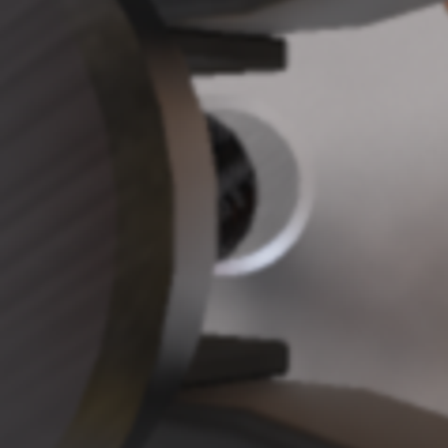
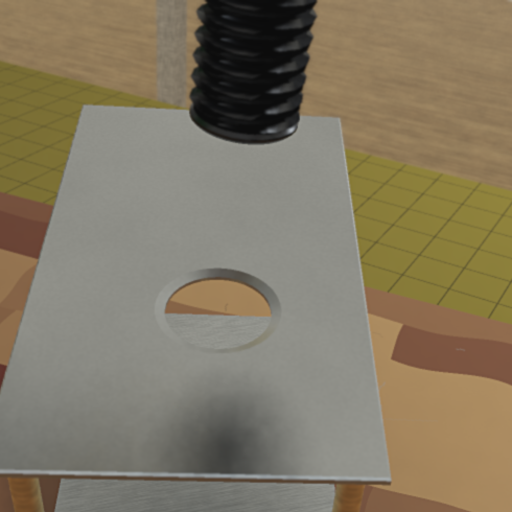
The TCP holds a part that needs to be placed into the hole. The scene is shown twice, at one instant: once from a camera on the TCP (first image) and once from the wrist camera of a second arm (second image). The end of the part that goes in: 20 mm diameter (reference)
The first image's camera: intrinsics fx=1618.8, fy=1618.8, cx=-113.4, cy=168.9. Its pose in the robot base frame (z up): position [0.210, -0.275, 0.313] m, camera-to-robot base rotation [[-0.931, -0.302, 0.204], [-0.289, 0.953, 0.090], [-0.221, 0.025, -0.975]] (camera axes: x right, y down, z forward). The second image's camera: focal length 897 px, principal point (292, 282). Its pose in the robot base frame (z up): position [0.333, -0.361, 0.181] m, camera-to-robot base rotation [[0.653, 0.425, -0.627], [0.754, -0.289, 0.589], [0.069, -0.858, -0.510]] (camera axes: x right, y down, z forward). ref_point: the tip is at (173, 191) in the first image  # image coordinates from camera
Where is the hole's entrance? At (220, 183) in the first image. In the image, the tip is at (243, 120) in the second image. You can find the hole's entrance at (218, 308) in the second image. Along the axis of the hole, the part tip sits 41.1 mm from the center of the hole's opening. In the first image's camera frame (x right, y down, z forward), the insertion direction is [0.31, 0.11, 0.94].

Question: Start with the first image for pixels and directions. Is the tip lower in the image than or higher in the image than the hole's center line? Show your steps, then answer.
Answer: Tip at (173, 191), hole at (220, 183)
Gap along the axis ≈ 41.1 mm
Pushed straight in, it lands at (216, 221)
Its miss has a component of 37.3 px toward the bottom of the picture
Scale that way ≈ 7.15 px/mm
Offset = 37.3 / 7.15 = 5.2 mm
=> lower

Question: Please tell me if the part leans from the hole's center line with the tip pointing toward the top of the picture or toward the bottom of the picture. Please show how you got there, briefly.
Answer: Tip at (173, 191)
50 mm back along its center line: (83, 197)
If it were straight, that would be at (90, 132)
The difference has a component of 64.4 px toward the bottom of the picture
At about 11.54 px/mm, that's 64.4 / 11.54 = 5.6 mm
Its tail end leans asin(5.6 / 50) = 6° that way, so its tip points toward the top of the picture
=> up

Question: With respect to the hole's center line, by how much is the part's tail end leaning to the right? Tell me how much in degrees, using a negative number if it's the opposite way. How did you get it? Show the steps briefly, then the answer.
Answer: Tip at (173, 191)
50 mm back along its center line: (83, 197)
If it were straight, that would be at (90, 132)
The difference has a component of 8.9 px to the left
At about 11.5 px/mm, that's 8.9 / 11.5 = 0.8 mm
Its tail end leans asin(0.8 / 50) = 1° that way, so its tip points to the right
=> -1
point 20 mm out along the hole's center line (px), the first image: (202, 167)
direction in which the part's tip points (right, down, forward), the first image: [0.32, 0.00, 0.95]
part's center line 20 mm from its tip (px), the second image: (257, 9)
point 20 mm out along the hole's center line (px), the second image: (220, 229)
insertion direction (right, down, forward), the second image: [-0.08, 0.76, 0.65]
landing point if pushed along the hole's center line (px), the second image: (235, 295)

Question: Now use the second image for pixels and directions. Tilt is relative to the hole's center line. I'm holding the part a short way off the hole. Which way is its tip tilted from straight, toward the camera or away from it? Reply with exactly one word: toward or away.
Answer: toward
